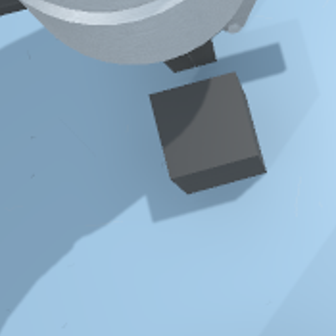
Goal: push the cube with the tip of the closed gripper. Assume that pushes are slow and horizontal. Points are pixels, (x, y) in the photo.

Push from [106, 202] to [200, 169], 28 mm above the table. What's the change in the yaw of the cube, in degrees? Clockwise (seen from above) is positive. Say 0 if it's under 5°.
-25
